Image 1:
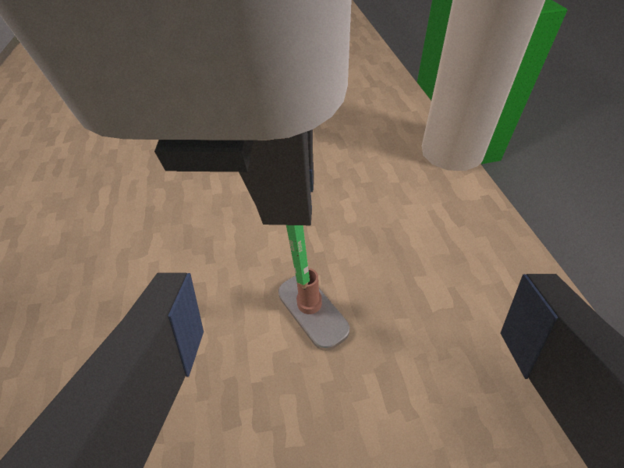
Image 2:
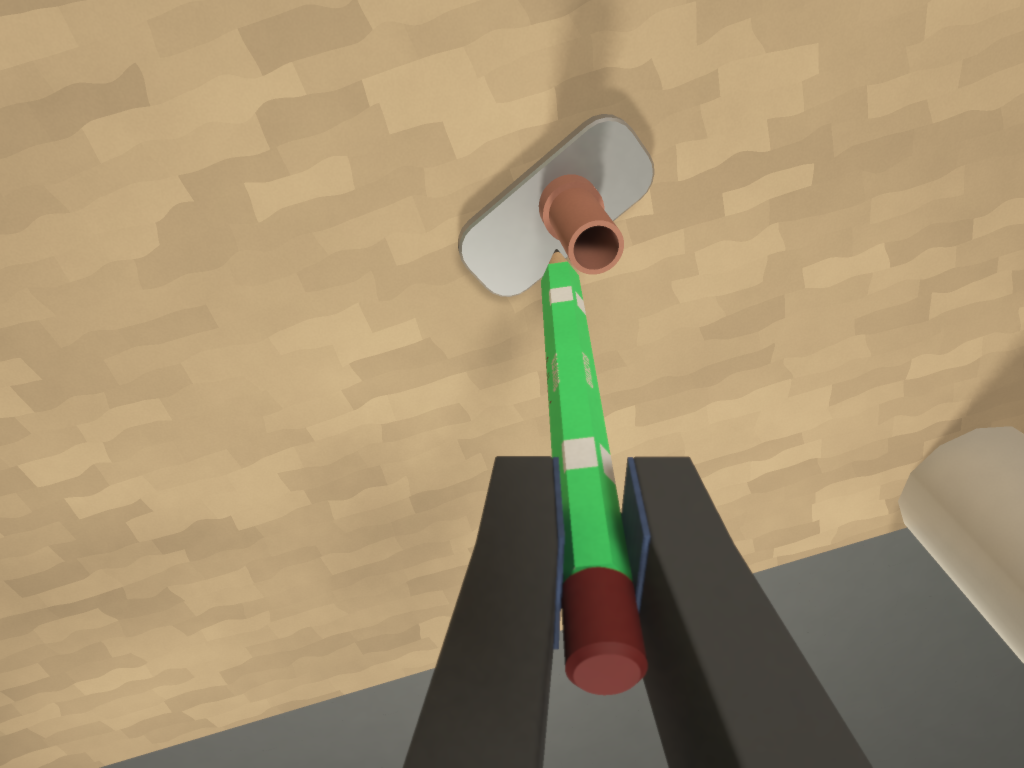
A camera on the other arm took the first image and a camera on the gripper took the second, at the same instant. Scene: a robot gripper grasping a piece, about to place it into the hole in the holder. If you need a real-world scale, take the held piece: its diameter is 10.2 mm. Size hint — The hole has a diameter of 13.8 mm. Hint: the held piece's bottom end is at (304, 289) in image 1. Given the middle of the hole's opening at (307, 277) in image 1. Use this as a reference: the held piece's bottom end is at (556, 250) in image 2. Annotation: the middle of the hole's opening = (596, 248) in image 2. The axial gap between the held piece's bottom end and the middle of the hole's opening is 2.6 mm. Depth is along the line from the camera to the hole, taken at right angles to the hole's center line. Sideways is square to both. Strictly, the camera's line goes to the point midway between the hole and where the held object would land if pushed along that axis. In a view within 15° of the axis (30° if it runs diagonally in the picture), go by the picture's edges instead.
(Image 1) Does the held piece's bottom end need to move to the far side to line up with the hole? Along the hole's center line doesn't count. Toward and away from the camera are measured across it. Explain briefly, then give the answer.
Image 1: leading end at (304, 289), hole at (307, 277)
Image 2: leading end at (556, 250), hole at (596, 248)
Let g be the gap along the axis, d the offset away from image 1's camera, and s the offset to the right in image 1
s ≈ -2.8 mm
In image 1 it looks -8.8 mm out along the axis: 0.55 g + 0.84 d + 0.01 s = -8.8
In image 2 it looks -9.9 mm across the axis (right is positive): 0.91 d - 0.42 s = -9.9
Solving: g = 2.6 mm, d = -12.2 mm
So: yes

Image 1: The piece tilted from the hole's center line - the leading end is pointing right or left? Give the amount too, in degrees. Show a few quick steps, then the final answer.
Leading end at (304, 289)
50 mm back along its center line: (299, 257)
If it were straight, that would be at (300, 248)
The difference has a component of 1.5 px left
At about 1.59 px/mm, that's 1.5 / 1.59 = 0.9 mm
Its tail end leans asin(0.9 / 50) = 1° that way, so its leading end points right
So: right, 1 deg

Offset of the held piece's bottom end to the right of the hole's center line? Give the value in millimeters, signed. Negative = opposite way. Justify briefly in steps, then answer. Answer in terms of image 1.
Leading end at (304, 289), hole at (307, 277)
Gap along the axis ≈ 2.6 mm
Pushed straight in, it lands at (304, 291)
Its miss has a component of 3.7 px left
Scale that way ≈ 1.33 px/mm
Offset = 3.7 / 1.33 = 2.8 mm
So: -2.8

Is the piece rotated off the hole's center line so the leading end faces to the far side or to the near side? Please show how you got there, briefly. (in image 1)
If it were straight, the piece would be seen about 31° from end-on
It's seen about 23° from end-on
Its tail end leans 31 - 23 = 8° to the near side, so its leading end points to the far side
So: far side

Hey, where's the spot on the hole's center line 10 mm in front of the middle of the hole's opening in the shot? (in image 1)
(306, 269)

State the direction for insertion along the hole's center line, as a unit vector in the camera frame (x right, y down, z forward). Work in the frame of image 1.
[0.04, 0.64, 0.77]

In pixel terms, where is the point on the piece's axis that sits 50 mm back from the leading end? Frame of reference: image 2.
(566, 333)

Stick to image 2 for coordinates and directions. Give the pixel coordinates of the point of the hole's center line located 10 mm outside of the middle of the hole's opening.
(604, 261)

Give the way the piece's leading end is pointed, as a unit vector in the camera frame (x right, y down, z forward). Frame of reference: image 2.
[0.01, -0.54, 0.84]

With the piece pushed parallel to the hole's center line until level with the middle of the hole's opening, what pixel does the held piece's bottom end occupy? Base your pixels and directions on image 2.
(554, 247)

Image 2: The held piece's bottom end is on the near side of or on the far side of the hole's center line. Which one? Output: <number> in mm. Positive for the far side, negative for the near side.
-7.1
